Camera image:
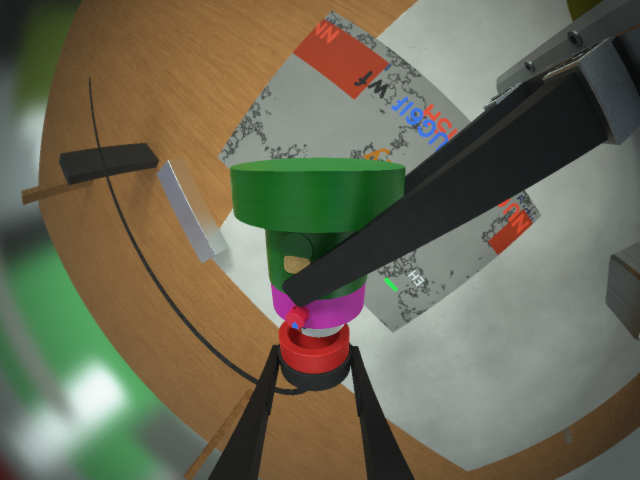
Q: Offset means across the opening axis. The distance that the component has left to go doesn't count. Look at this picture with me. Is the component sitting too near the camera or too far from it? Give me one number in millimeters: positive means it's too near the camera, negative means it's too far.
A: +6 mm
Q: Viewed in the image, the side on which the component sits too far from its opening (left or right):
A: Right
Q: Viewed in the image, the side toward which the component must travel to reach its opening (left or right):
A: Left
